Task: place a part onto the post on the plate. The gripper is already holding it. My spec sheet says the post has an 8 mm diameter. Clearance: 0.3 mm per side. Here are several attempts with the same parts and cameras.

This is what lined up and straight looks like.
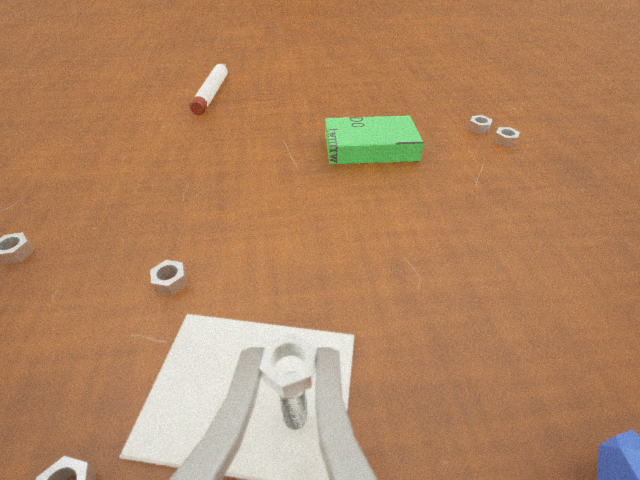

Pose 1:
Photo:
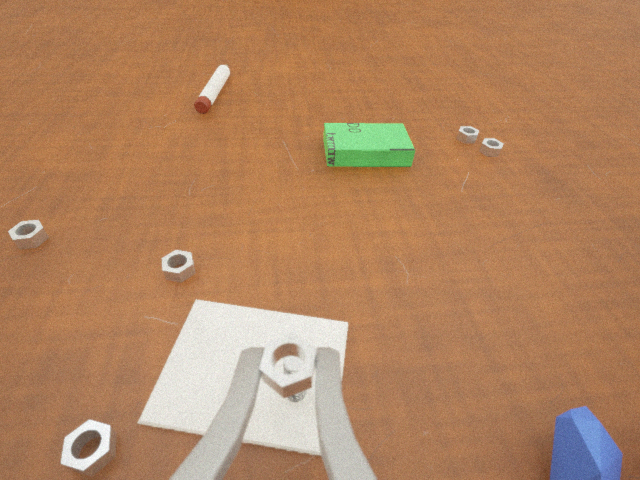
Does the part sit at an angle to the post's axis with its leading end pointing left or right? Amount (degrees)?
Right, 2.7°
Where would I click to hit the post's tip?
(295, 359)
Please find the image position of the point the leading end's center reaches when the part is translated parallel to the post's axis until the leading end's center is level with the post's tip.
(290, 398)

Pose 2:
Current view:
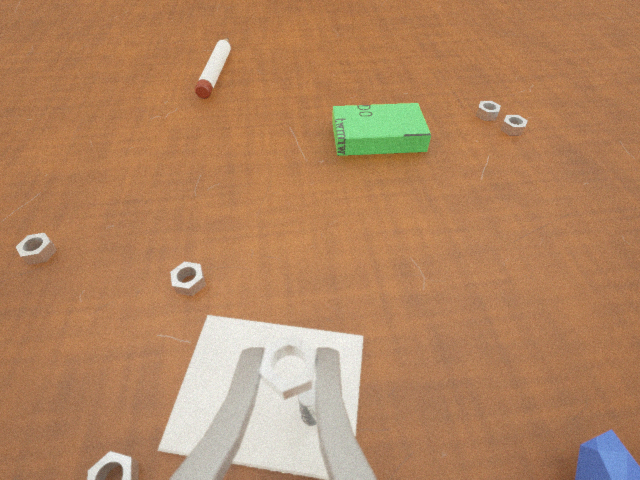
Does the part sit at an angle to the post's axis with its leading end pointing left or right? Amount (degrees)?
0.0°
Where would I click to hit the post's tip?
(310, 393)
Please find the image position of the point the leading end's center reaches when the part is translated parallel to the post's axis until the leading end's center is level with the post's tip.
(294, 397)

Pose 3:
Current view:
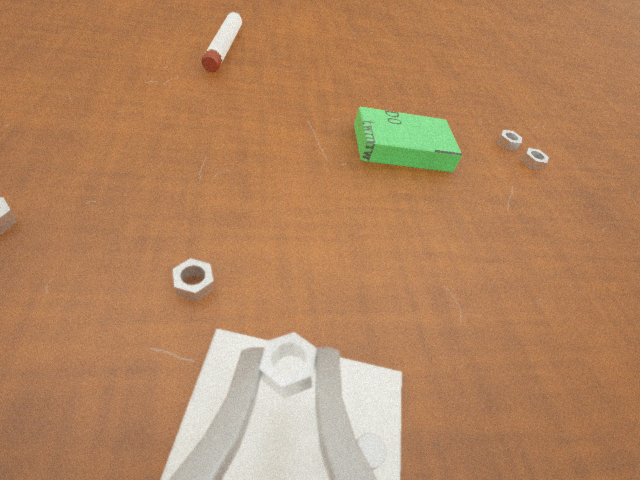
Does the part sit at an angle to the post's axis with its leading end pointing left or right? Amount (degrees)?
Right, 11.1°
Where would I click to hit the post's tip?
(371, 449)
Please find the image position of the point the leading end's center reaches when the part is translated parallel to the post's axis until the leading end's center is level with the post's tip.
(289, 373)

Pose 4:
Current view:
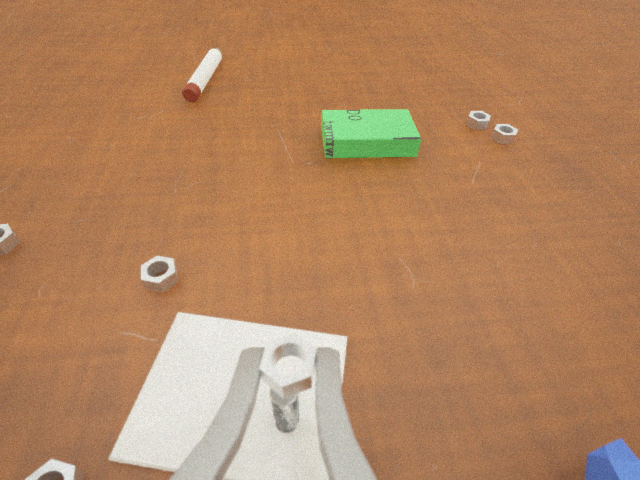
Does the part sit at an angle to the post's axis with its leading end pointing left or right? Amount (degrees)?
Right, 1.3°
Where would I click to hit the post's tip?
(283, 390)
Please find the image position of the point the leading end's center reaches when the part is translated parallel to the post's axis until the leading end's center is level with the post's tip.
(290, 383)

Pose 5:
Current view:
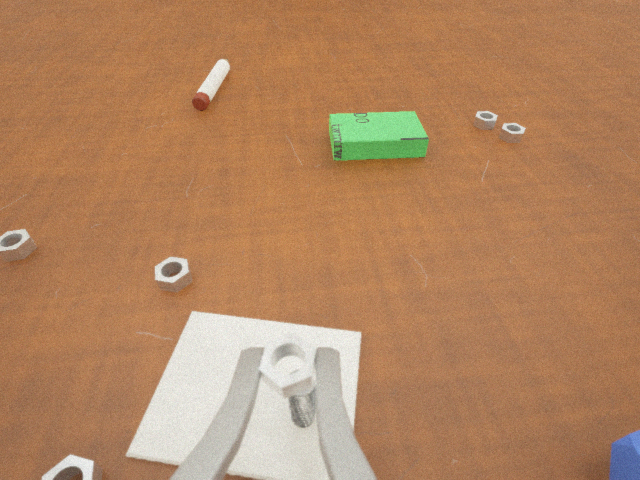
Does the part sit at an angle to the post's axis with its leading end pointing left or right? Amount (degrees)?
Right, 1.3°
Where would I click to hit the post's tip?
(300, 381)
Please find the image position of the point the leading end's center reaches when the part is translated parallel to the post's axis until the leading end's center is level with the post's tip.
(291, 380)
